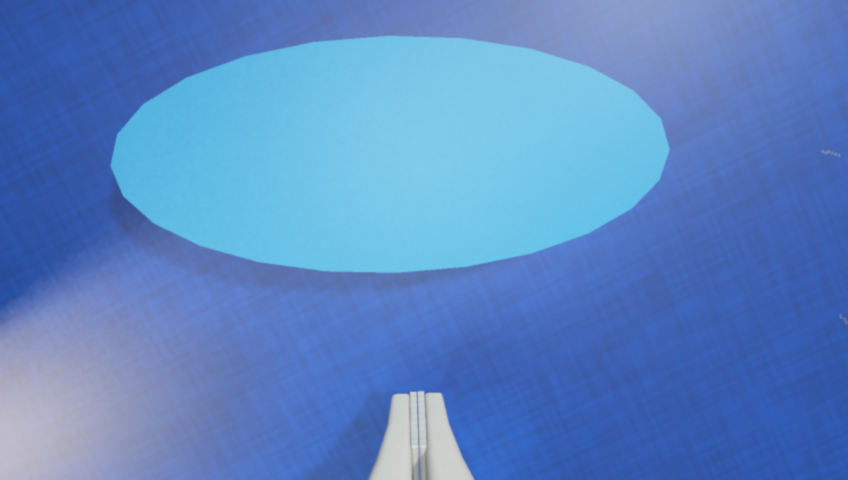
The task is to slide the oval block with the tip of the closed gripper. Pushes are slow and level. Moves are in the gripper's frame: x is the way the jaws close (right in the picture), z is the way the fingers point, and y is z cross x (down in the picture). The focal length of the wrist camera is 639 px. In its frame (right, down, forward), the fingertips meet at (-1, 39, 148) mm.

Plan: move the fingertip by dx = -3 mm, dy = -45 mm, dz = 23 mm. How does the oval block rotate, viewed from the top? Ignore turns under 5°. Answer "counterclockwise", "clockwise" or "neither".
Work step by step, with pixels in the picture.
The push goes from (417, 408) to (395, 192).
In the picture, it goes mostly up.
The center of mass is at (394, 156).
The push's line passes through the center of mass.
Pushing up, through the center of mass, slides it with almost no turn.
Answer: neither
